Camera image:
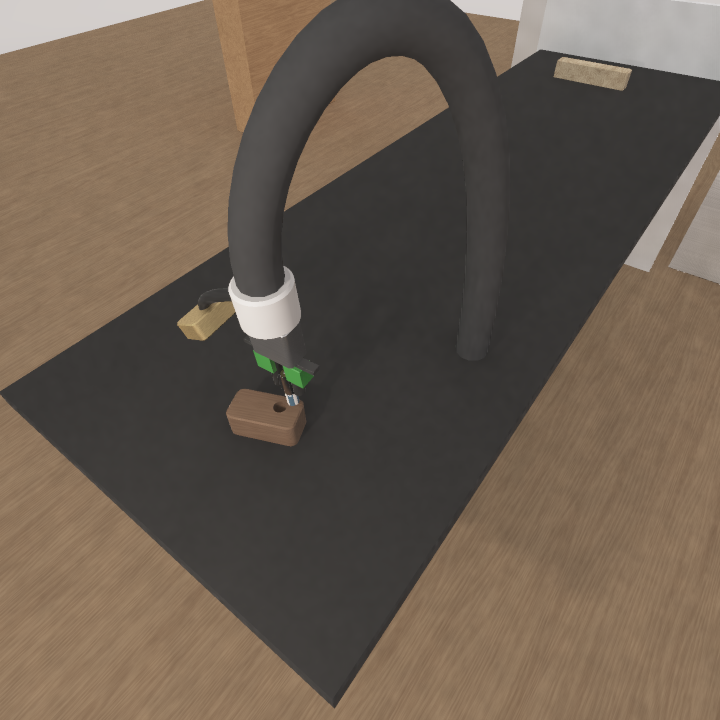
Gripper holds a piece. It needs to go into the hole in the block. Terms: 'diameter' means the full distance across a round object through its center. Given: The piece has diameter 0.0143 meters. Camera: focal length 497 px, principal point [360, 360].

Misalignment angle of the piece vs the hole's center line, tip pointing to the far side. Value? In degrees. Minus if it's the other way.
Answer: -3

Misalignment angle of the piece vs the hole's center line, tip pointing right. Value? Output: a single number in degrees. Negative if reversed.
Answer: 3
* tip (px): [293, 401]
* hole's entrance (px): [279, 407]
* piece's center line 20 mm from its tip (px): [290, 390]
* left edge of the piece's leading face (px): [287, 402]
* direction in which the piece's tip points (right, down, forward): [0.08, 0.70, 0.71]
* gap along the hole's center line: 3 mm
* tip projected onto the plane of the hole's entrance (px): [293, 403]
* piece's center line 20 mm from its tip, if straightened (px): [291, 390]
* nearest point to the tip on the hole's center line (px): [279, 405]
